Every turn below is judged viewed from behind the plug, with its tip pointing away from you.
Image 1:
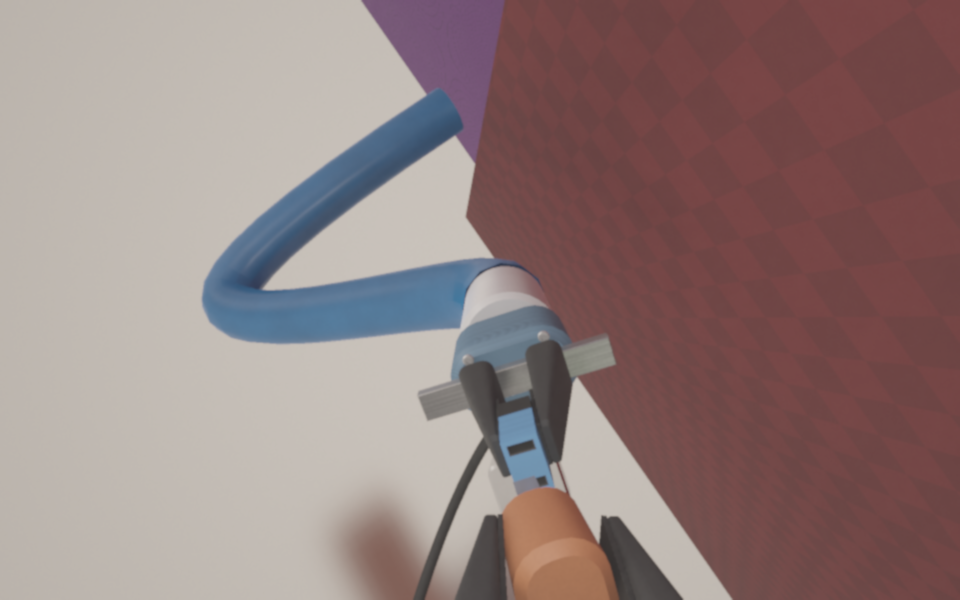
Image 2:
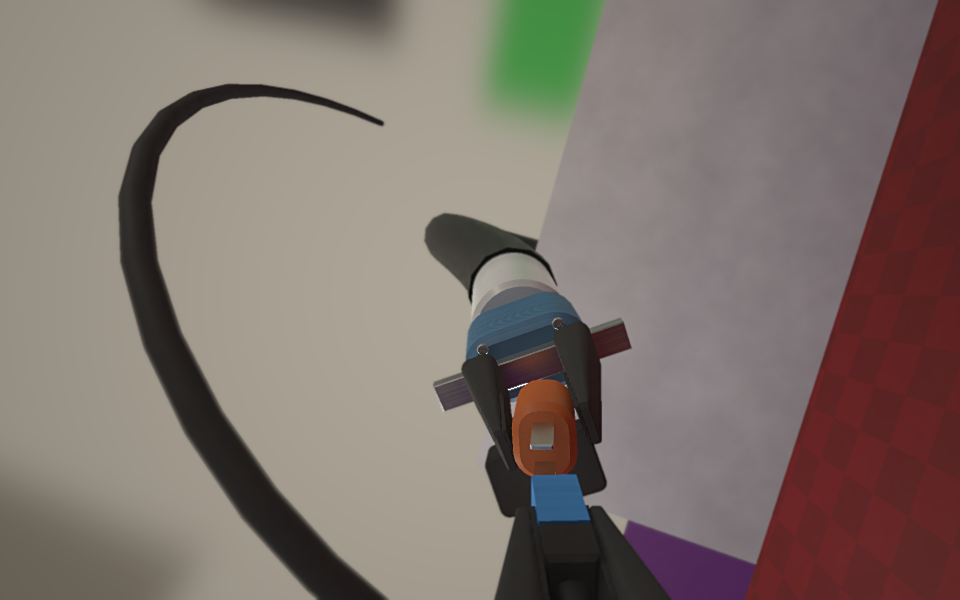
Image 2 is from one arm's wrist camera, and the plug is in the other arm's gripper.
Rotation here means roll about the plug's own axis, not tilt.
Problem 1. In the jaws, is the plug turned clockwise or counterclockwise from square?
counterclockwise
